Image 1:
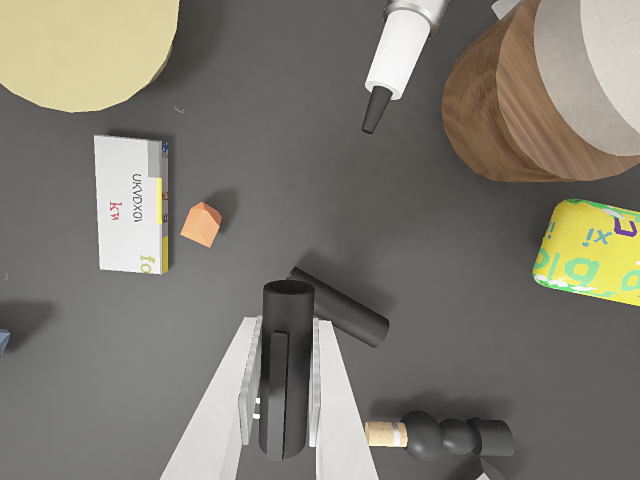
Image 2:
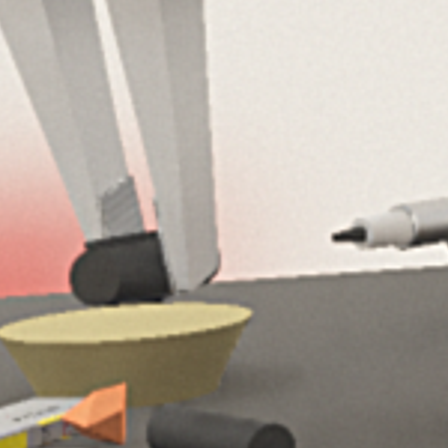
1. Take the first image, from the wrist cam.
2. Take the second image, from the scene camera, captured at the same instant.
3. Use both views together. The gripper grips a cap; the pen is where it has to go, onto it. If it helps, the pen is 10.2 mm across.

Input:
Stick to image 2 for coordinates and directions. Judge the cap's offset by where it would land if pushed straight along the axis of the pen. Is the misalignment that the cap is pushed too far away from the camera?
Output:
Yes

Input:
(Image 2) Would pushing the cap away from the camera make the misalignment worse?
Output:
Yes

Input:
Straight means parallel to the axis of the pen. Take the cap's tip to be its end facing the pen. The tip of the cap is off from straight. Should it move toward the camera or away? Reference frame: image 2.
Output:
toward

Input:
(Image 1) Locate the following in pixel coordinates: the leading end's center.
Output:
(289, 286)

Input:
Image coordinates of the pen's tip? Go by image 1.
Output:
(366, 131)

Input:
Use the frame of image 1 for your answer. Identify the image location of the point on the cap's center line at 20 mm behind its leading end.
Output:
(286, 355)

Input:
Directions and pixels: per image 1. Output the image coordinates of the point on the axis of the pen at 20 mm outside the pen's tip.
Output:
(337, 208)

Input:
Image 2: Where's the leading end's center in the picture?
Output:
(197, 258)

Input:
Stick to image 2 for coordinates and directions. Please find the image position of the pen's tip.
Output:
(334, 238)

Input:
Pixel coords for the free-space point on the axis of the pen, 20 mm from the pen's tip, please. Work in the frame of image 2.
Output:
(279, 247)

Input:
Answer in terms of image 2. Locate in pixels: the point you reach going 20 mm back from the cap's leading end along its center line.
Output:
(155, 266)

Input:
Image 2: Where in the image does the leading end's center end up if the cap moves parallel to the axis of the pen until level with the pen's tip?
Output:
(323, 238)

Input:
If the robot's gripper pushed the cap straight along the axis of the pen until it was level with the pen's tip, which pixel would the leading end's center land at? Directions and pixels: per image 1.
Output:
(350, 125)
